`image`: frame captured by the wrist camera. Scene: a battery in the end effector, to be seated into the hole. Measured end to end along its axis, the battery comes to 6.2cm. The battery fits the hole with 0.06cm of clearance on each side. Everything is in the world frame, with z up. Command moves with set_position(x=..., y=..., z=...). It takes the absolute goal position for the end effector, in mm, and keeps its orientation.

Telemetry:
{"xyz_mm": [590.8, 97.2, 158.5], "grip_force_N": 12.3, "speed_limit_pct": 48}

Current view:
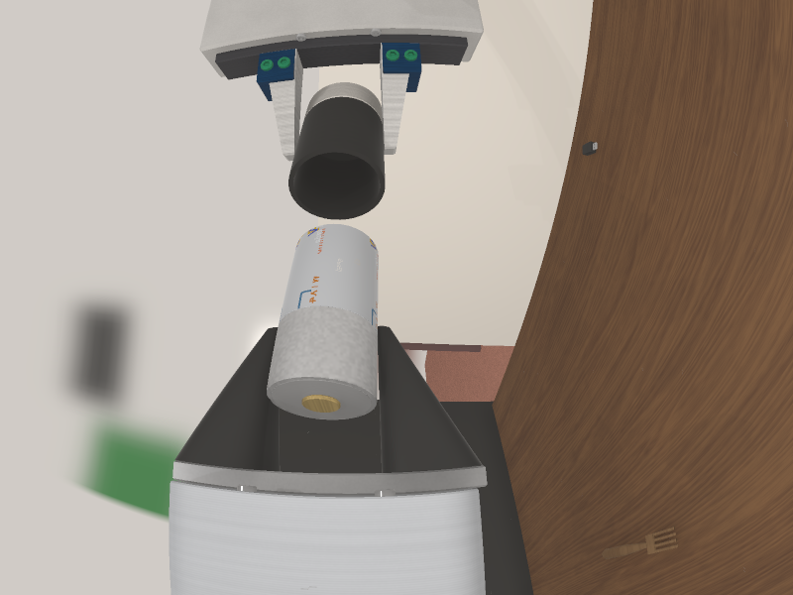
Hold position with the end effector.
set_position(x=590.8, y=97.2, z=158.5)
